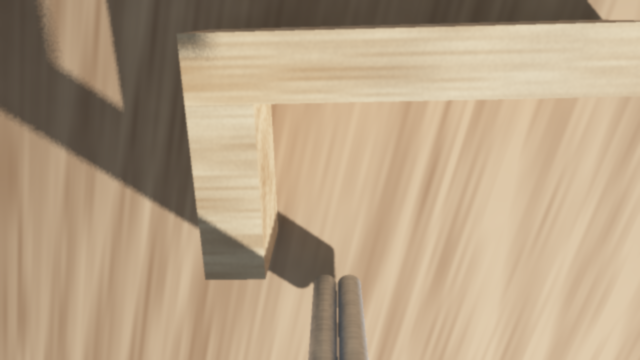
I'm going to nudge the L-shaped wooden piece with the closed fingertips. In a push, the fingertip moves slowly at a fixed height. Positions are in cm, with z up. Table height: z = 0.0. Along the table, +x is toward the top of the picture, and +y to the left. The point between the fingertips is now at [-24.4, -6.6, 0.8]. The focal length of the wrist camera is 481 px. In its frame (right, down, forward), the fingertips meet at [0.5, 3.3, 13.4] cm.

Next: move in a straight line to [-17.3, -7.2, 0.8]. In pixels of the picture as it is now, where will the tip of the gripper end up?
[364, 31]

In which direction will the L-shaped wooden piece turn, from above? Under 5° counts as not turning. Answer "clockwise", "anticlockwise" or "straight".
straight
